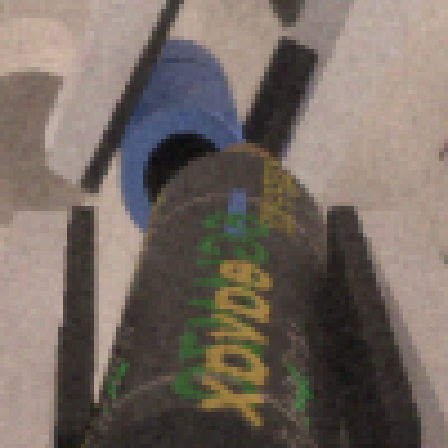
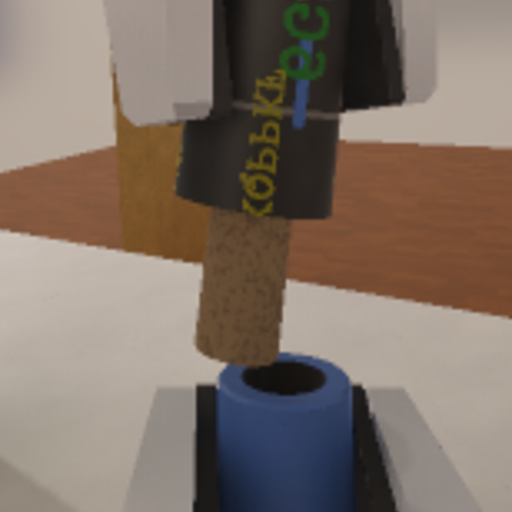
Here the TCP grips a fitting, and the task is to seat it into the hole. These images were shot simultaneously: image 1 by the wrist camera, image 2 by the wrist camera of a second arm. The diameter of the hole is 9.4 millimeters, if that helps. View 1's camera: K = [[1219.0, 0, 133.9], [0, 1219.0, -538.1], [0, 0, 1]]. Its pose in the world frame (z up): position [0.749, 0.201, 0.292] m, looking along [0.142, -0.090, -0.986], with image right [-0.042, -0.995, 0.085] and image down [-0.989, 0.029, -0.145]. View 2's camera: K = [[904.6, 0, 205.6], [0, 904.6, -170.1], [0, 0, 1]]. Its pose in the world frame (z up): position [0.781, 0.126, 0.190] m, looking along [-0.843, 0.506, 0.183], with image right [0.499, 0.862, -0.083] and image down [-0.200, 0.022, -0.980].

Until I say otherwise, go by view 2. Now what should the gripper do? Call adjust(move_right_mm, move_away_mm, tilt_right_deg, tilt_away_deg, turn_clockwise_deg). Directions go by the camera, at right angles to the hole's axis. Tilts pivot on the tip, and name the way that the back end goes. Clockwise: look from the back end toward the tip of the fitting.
adjust(5.2, 3.3, -7, -4, 0)
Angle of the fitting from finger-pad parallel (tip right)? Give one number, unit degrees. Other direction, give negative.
-9
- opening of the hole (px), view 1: (186, 177)
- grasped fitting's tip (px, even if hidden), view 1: (245, 188)
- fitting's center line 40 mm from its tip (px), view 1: (220, 401)
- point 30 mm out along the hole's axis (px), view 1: (205, 315)
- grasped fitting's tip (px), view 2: (235, 352)
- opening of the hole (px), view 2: (283, 377)
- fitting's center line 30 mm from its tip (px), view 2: (267, 66)
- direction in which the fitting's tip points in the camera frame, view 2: [-0.13, 0.96, -0.25]
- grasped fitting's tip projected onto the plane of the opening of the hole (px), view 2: (236, 388)
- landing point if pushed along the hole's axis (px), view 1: (242, 175)
